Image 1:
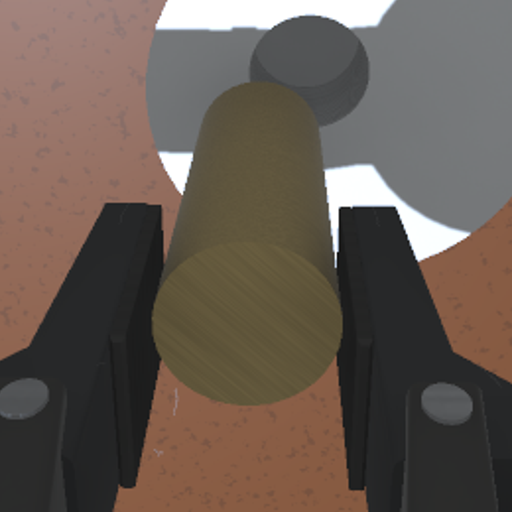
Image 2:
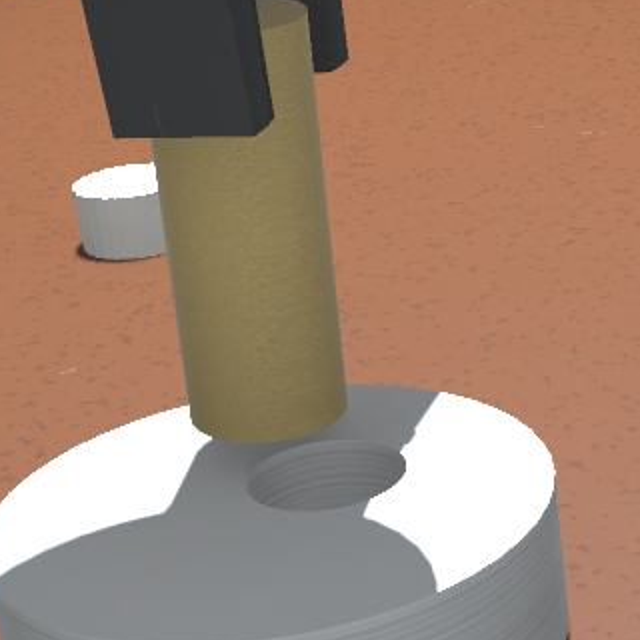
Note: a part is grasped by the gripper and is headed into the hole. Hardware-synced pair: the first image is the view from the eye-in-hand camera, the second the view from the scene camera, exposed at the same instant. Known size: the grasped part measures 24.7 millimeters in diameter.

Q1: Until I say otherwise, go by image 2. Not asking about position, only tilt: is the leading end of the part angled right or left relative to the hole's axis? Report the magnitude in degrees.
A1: Left, 2°
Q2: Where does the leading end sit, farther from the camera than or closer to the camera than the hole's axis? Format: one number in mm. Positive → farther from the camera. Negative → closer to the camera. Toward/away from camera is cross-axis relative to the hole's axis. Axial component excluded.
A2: 14.1
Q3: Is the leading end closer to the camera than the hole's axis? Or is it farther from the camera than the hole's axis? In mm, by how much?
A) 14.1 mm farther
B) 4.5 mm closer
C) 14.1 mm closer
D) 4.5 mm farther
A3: A
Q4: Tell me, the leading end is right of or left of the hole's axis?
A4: Left
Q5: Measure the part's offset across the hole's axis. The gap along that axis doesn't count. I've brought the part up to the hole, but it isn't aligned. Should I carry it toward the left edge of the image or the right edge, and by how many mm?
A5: The right edge, 7.1 mm
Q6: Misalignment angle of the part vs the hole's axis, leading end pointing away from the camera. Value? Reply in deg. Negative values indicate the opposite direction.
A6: 1
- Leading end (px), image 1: [259, 138]
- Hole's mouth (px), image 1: [309, 73]
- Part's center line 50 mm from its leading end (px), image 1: [250, 271]
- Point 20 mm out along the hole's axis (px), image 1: [313, 110]
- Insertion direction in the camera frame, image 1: [0.01, -0.33, 0.94]
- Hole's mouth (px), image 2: [326, 474]
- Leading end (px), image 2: [269, 409]
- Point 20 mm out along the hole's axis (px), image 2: [308, 355]
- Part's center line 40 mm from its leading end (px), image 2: [240, 167]
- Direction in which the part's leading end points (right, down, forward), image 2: [0.01, 0.89, 0.45]
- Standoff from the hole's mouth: 6.1 mm
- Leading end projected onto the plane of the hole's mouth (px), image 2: [275, 444]
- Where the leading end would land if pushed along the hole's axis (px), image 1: [260, 126]
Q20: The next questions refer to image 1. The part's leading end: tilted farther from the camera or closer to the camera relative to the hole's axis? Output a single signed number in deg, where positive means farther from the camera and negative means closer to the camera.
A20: 2
